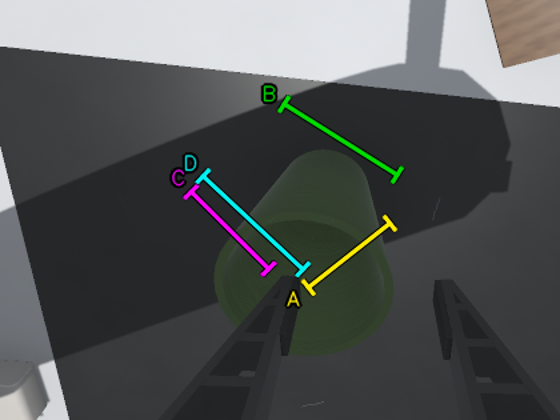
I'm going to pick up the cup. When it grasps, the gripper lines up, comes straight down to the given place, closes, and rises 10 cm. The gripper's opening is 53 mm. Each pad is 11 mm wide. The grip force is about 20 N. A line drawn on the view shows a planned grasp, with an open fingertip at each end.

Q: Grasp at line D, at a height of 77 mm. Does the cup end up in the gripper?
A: Yes
